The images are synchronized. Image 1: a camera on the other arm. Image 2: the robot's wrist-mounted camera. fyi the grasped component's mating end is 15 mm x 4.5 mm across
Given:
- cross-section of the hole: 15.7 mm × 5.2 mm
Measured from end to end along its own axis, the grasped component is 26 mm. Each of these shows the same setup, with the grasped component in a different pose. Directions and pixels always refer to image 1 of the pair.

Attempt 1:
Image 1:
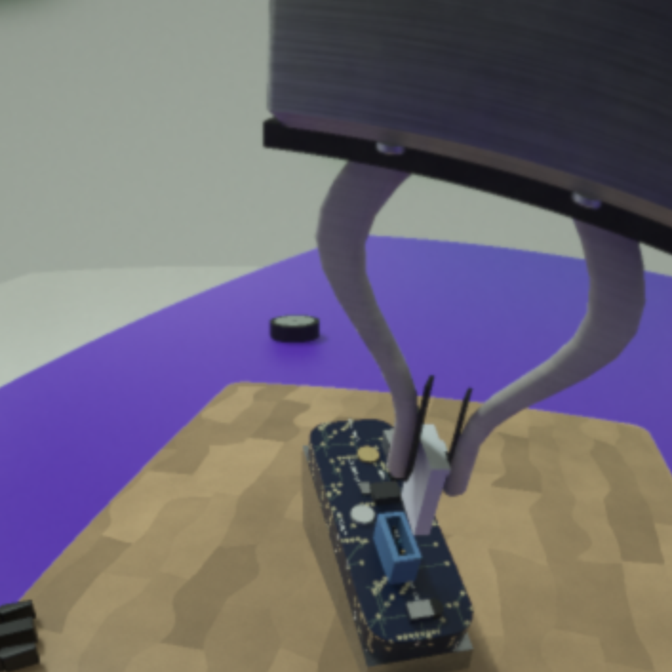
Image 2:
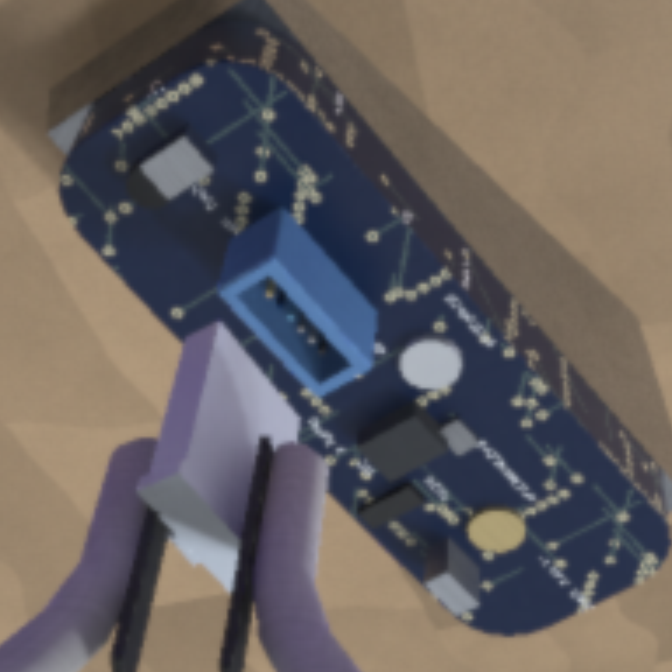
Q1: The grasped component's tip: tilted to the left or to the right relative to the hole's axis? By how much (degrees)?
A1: 0°

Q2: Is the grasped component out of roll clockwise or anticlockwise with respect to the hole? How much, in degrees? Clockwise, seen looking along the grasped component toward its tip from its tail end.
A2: 5° clockwise

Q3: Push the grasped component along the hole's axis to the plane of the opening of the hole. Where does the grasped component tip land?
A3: [405, 551]

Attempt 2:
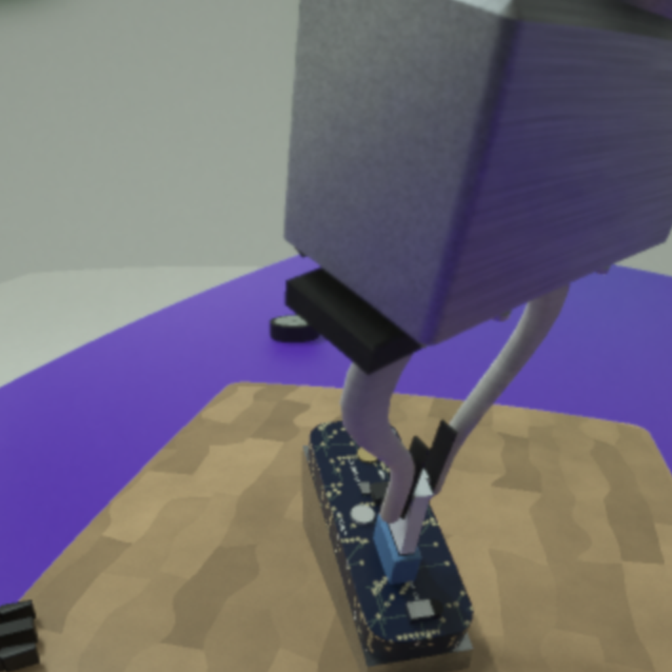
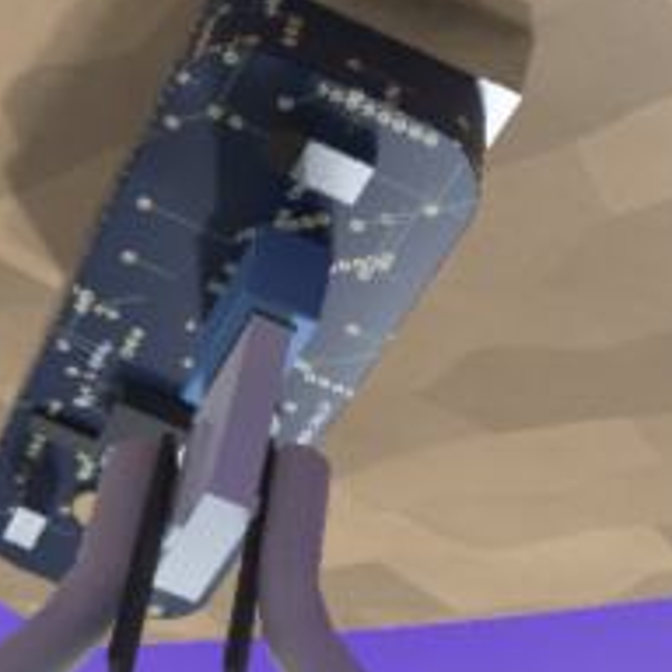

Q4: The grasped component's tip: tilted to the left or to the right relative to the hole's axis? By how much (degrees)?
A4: 0°

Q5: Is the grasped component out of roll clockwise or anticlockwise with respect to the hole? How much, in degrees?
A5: 0°

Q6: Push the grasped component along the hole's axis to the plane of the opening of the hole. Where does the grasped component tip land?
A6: [399, 535]

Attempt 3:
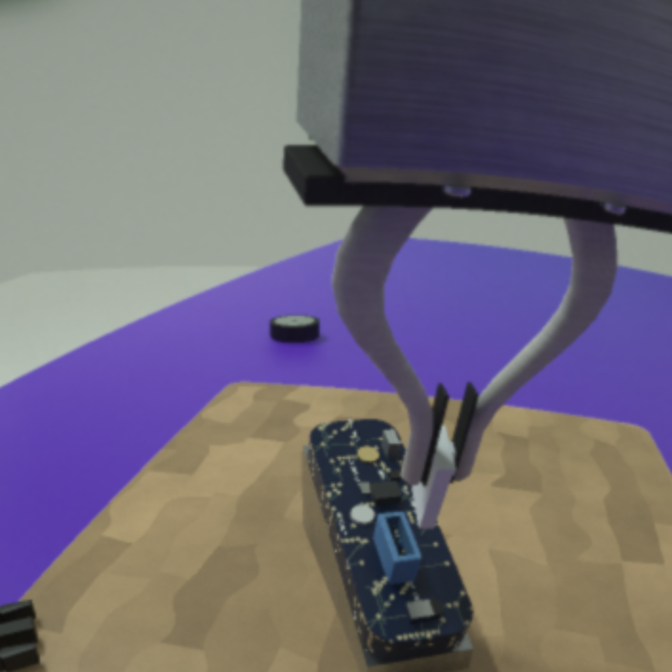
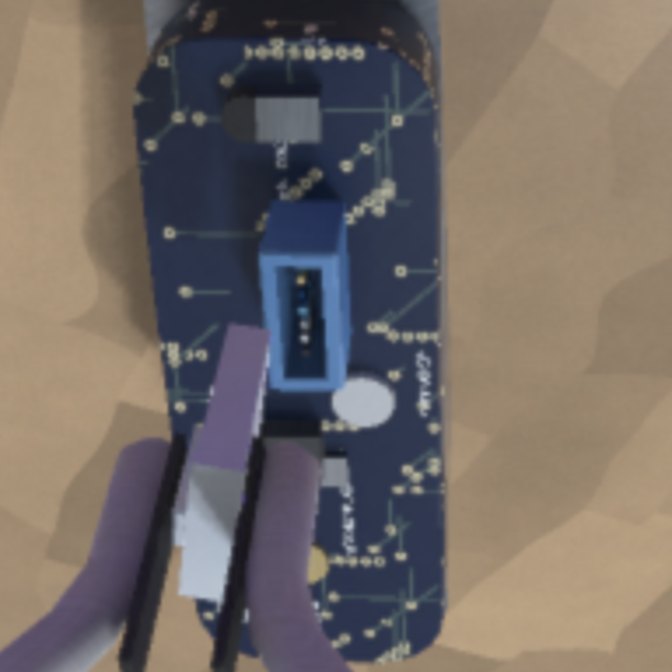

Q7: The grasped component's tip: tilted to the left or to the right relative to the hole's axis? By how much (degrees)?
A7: 1° left

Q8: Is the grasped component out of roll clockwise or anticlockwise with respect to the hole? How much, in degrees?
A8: 10° clockwise

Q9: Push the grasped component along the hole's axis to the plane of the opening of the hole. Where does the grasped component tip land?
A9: [415, 533]

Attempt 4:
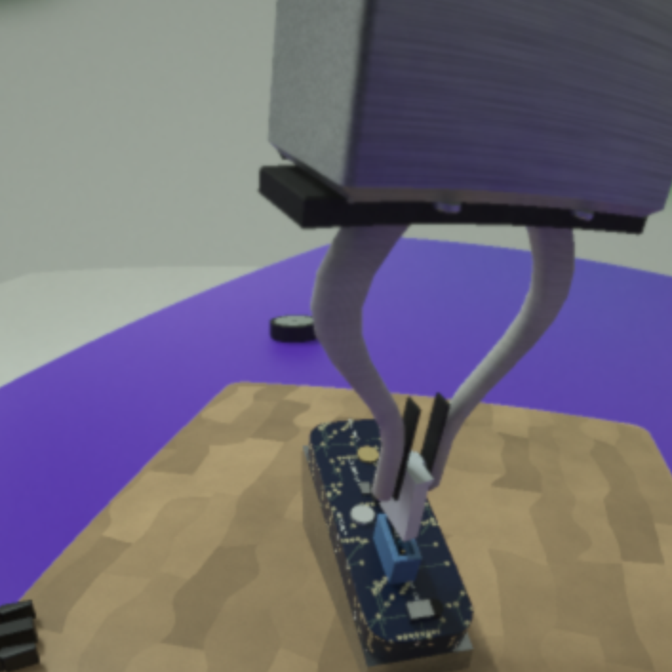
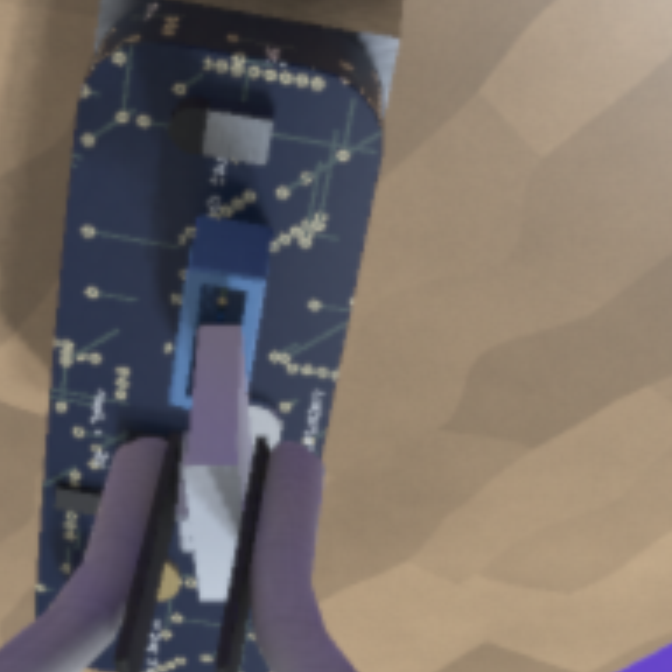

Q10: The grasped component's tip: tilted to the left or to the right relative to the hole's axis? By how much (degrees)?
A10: 2° right

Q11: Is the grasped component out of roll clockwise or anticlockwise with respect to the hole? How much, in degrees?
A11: 12° anticlockwise

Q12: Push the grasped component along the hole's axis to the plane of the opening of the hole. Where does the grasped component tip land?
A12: [394, 536]

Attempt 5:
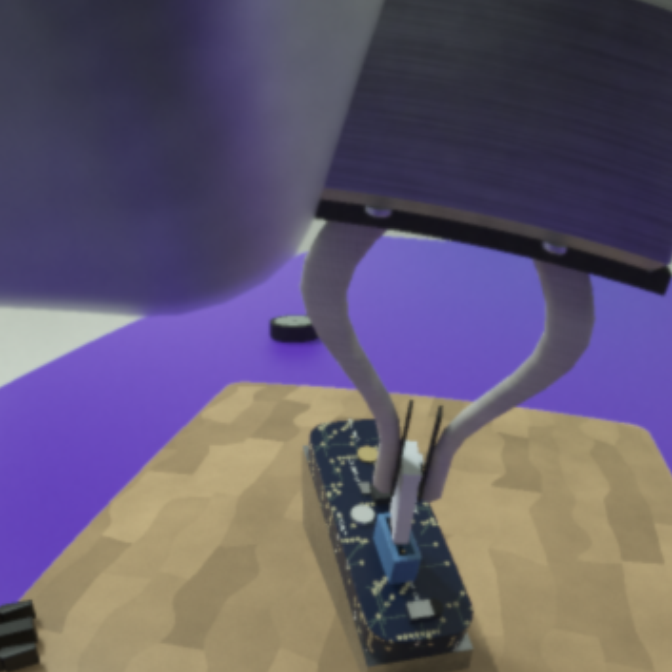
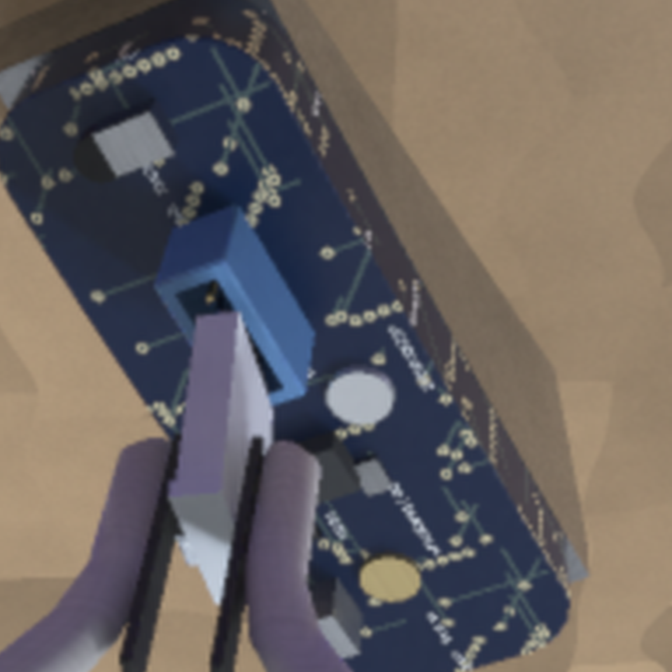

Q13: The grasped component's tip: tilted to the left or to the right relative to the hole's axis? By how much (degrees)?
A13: 3° right

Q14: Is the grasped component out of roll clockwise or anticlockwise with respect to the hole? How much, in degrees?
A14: 15° clockwise

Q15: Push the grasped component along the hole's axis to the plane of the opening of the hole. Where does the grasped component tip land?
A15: [398, 531]

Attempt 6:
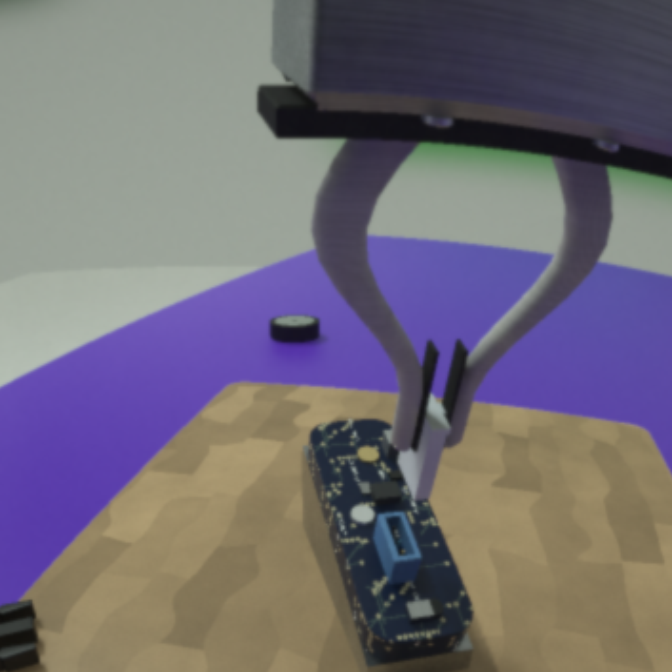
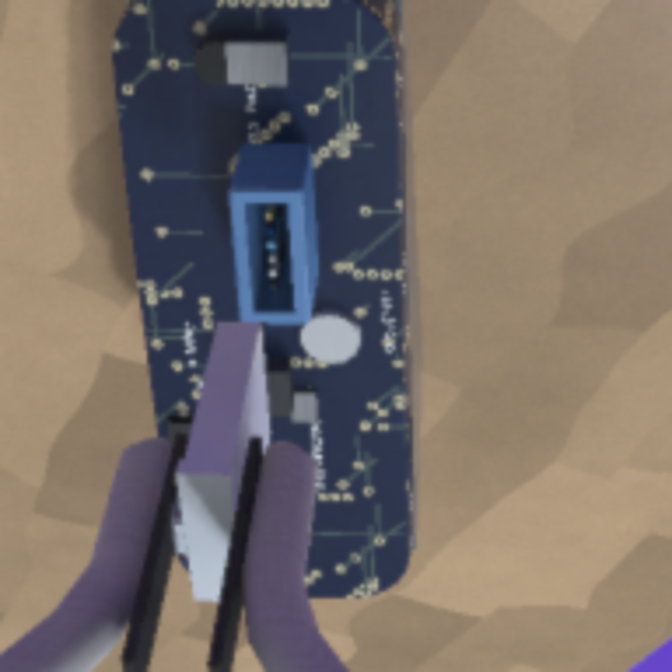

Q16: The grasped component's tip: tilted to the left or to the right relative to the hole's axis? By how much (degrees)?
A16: 0°

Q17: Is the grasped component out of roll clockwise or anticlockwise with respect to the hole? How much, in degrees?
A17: 0°

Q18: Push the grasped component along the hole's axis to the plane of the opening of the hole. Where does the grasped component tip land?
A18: [399, 535]
